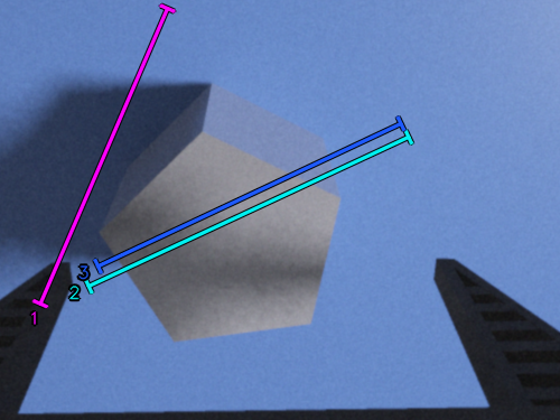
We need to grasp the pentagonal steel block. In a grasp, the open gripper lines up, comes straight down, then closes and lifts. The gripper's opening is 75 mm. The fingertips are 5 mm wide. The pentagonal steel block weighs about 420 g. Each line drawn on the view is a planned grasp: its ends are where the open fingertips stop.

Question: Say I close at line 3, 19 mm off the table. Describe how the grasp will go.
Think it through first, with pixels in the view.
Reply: Open fingertips: (98, 266) and (400, 123)
Way in: clear.
The fingers overlap it by 16 mm from their tips.
Width at the pads: 45 mm
Once gripped, the pads press on it head-on.
Weight: about 420 g
Center of mass: (228, 212), 4 mm horizontally from the middle of where it's gripped
The pads can hold that.
Answer: It's held firmly, and lifts cleanly.
